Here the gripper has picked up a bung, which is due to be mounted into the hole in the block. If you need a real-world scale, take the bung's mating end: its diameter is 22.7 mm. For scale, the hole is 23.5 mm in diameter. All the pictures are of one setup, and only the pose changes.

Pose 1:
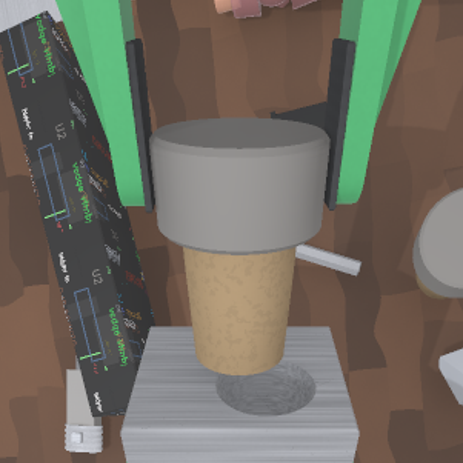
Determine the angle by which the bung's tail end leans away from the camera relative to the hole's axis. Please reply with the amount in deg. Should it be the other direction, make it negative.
0

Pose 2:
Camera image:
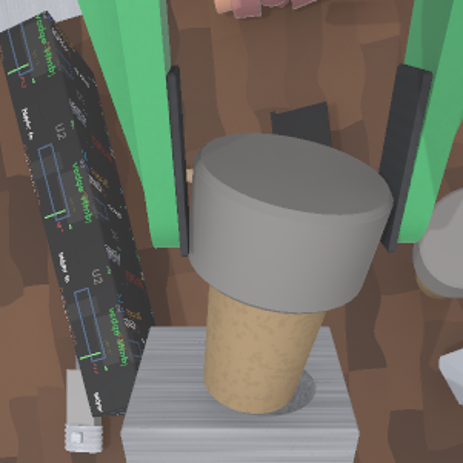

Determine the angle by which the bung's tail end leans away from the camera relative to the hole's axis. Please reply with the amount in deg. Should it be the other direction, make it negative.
-7

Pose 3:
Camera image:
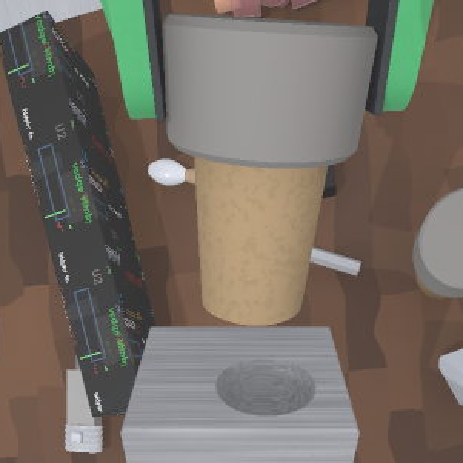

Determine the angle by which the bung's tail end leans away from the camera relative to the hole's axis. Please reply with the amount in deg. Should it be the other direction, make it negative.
0

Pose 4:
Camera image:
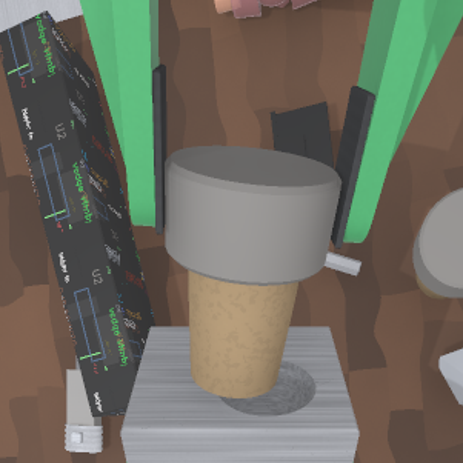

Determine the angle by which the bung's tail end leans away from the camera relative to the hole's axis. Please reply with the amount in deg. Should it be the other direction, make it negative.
+1

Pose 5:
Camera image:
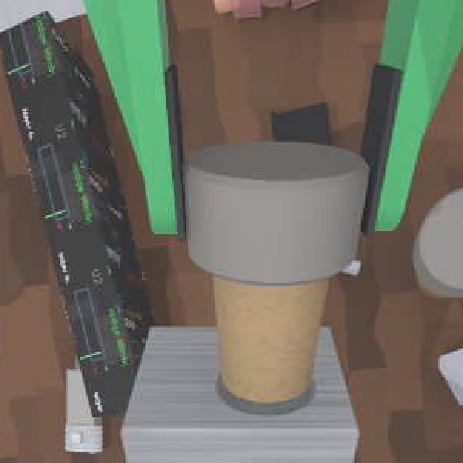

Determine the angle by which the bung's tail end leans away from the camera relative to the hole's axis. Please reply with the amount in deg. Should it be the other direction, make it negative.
0

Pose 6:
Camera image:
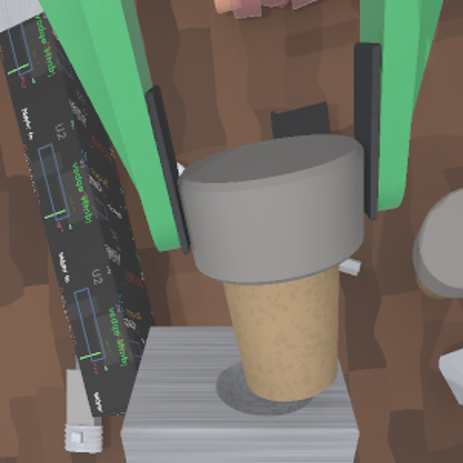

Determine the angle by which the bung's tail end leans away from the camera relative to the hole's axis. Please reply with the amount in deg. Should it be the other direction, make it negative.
0

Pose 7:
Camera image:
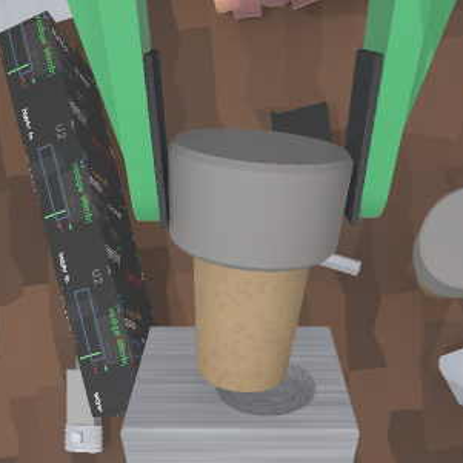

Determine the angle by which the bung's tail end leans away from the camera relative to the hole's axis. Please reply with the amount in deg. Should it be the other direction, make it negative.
+1
